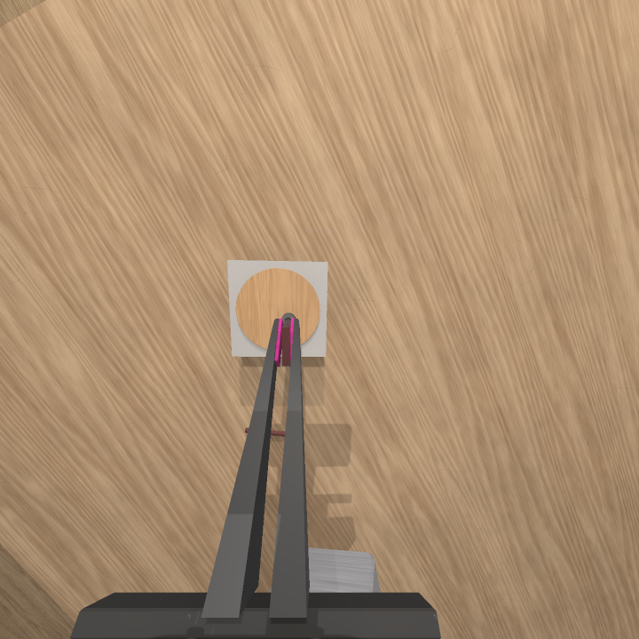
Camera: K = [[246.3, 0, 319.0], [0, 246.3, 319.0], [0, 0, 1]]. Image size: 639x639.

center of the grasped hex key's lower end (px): (288, 322)
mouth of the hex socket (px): (288, 321)
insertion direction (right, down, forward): [-0.04, -0.18, 0.98]
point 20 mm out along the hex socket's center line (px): (285, 327)
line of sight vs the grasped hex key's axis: 6 degrees
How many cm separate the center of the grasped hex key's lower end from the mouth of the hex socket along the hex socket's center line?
Can't tell exactly when looking along the axis: about 0.00 to 1.20 cm. A side view would help.
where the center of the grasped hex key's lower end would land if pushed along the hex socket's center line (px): (288, 321)
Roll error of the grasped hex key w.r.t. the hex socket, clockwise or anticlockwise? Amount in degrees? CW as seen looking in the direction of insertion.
Can't tell exactly from this view: probably between 19 degrees clockwise and 16 degrees anticlockwise. A closer look or another angle would help.
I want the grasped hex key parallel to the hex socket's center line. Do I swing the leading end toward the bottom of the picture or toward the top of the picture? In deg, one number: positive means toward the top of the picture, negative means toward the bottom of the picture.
5
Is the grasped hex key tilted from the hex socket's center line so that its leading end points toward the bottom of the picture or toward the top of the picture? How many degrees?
down, 5 degrees
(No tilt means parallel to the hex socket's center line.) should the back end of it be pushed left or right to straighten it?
left
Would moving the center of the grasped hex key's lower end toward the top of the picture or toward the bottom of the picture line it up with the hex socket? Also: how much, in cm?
0.00 cm
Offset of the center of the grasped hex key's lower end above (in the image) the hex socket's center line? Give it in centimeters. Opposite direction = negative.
0.00
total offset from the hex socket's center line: 0.03 cm
